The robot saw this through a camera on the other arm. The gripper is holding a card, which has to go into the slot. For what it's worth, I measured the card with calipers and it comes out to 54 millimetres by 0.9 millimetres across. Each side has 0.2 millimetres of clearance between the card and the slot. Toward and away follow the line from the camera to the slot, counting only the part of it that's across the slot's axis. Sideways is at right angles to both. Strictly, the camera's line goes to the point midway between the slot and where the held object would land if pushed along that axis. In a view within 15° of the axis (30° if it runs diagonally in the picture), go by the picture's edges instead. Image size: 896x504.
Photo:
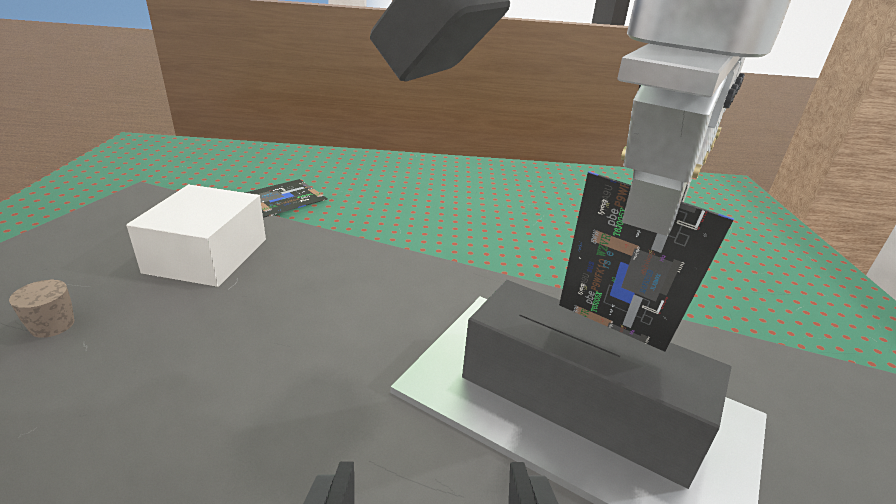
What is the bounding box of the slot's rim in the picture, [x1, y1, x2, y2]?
[520, 315, 618, 356]
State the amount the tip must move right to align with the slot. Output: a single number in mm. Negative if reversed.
-18.8
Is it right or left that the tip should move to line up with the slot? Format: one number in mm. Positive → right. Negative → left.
-18.8
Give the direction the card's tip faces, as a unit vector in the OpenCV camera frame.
[0.03, 0.68, 0.73]
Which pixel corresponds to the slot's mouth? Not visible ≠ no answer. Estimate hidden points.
[567, 334]
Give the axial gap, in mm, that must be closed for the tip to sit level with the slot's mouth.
10.4 mm
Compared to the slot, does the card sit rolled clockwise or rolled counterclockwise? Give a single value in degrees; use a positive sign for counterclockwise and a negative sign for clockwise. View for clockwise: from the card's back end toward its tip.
0
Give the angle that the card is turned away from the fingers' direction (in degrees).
16 deg
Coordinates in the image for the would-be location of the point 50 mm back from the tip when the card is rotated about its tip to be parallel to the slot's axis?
[636, 240]
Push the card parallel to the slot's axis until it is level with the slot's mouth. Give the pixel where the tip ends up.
[605, 343]
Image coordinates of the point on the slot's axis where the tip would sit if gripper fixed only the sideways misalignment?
[571, 319]
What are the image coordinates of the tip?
[610, 327]
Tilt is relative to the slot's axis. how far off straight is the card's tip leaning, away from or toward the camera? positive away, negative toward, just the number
+16°
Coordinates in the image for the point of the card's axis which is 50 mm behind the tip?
[634, 259]
